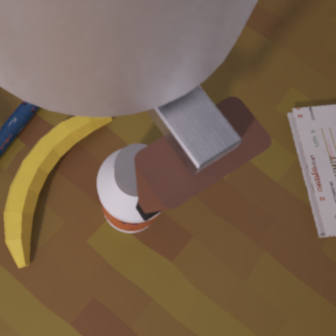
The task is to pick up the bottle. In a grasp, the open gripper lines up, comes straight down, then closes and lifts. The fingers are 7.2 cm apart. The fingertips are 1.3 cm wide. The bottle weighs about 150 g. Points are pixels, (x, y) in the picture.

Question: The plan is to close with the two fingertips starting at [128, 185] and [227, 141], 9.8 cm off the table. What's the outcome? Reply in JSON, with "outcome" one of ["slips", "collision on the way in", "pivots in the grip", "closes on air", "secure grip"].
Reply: {"outcome": "collision on the way in"}
